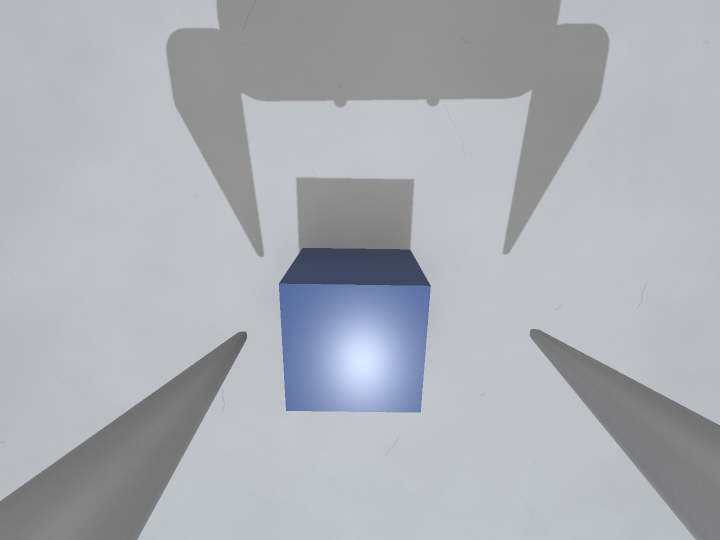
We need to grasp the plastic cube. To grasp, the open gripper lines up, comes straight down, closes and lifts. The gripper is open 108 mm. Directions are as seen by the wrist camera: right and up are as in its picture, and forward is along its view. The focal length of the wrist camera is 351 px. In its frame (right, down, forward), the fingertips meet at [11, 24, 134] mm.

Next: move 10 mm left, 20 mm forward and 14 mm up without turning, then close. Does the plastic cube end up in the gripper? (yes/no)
yes

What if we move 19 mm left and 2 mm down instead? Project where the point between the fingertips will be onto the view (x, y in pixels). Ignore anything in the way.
[339, 338]
